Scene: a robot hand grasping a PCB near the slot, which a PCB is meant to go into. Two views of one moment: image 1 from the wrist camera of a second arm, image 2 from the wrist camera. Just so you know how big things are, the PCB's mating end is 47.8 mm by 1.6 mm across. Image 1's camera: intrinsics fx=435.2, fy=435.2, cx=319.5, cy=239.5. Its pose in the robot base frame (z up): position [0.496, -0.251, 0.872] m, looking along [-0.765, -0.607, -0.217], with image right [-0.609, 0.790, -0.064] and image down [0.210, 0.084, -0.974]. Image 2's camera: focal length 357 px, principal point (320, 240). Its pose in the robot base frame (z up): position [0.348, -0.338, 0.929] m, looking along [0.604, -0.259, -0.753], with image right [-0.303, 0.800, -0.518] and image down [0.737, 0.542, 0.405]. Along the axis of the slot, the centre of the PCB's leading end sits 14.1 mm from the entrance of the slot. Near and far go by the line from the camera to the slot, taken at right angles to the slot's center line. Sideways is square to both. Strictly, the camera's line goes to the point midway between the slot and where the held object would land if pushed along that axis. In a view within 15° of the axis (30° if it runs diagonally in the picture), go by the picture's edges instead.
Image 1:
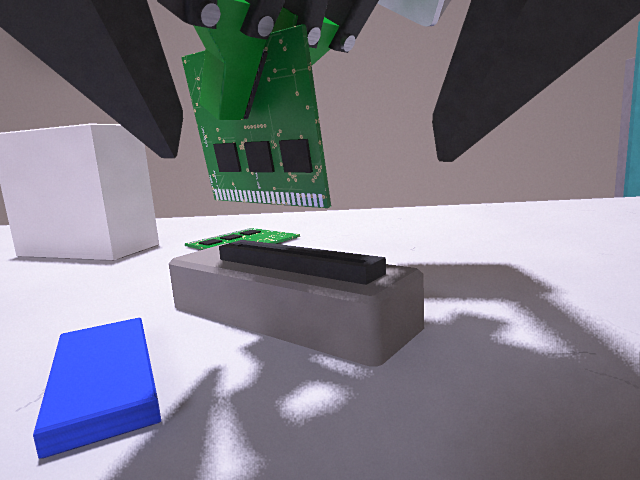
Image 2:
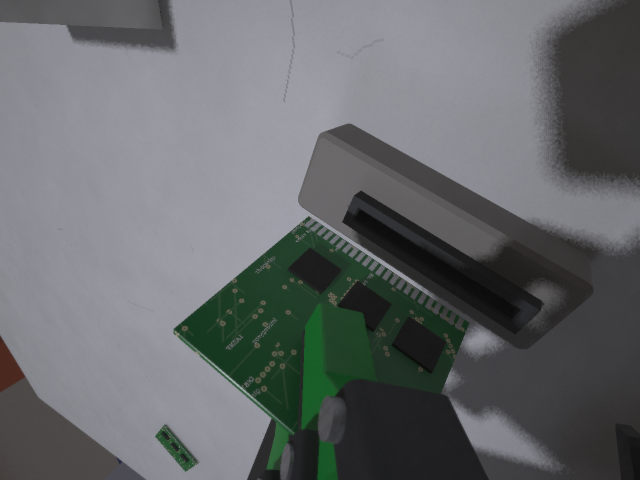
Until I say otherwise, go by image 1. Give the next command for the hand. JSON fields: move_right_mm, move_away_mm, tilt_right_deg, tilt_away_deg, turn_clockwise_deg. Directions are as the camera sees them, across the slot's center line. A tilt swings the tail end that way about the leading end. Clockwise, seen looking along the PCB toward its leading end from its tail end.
{"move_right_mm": 6.8, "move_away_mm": -6.1, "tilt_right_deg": 5, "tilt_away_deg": 7, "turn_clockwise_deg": -1}

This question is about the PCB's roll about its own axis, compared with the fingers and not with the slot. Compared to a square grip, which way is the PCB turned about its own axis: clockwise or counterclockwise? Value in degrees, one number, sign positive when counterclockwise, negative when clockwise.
+3
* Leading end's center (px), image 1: (266, 203)
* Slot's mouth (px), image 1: (293, 251)
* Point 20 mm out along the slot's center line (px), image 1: (288, 183)
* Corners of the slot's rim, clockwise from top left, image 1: (232, 244), (241, 242), (369, 258), (361, 262)
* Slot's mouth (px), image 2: (431, 261)
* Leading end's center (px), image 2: (383, 267)
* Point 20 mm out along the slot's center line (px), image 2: (406, 300)
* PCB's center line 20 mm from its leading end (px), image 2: (343, 319)
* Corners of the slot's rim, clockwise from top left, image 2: (358, 209), (521, 311), (511, 320), (354, 219)
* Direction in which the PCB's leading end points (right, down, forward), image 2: [0.55, -0.52, 0.66]
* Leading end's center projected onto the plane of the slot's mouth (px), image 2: (402, 244)
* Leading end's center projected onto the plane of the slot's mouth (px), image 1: (270, 248)

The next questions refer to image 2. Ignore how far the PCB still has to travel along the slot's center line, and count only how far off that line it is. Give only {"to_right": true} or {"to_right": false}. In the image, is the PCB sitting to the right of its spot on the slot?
{"to_right": false}

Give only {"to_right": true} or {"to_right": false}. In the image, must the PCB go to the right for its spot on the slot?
{"to_right": true}
